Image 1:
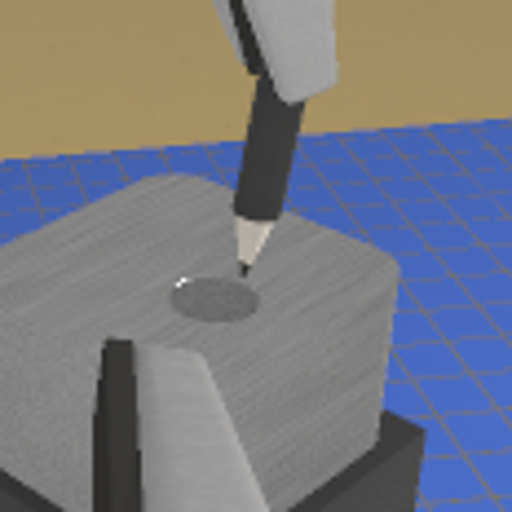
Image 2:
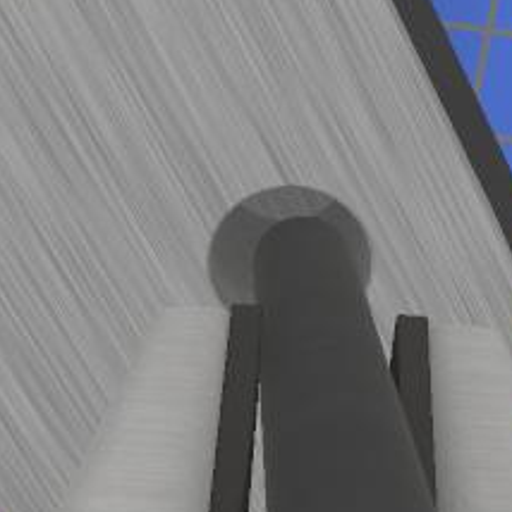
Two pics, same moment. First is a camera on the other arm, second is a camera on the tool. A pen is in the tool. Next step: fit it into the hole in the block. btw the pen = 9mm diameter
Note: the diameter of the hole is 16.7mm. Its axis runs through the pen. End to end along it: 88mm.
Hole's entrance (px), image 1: (214, 298)
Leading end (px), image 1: (242, 276)
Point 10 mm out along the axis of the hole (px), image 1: (216, 252)
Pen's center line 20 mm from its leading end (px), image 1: (262, 181)
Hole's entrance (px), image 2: (290, 265)
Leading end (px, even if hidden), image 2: (296, 229)
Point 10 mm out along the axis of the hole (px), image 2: (291, 303)
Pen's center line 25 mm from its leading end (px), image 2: (309, 299)
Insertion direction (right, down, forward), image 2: [-0.01, -0.35, 0.94]
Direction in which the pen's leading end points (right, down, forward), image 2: [-0.03, -0.23, 0.97]
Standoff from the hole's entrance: 4.1 mm
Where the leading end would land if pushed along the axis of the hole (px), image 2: (295, 215)
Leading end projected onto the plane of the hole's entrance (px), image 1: (241, 295)

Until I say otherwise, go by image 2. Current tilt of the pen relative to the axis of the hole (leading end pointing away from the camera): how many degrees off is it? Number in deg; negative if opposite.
6.7

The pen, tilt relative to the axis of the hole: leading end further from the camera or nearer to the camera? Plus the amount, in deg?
6.7° further

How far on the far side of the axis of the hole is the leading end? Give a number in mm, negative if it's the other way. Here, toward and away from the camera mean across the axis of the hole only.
-5.4

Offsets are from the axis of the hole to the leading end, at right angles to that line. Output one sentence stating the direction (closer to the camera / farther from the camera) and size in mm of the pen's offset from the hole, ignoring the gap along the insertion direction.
The pen is 5.4 mm closer to the camera.

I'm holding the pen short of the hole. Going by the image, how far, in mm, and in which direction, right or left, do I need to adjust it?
0.8 mm, left

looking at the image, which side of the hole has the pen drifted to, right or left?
right

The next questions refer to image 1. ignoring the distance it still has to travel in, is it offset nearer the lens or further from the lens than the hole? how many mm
further from the lens, 1.9 mm
